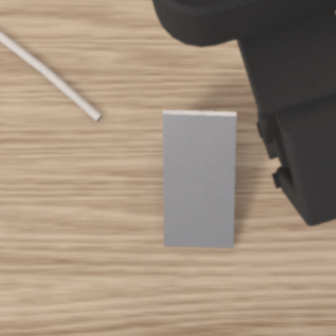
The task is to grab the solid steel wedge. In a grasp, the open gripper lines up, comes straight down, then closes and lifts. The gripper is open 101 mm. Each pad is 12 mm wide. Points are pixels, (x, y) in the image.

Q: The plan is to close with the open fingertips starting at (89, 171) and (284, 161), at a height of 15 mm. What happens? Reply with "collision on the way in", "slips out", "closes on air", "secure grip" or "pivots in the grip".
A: secure grip
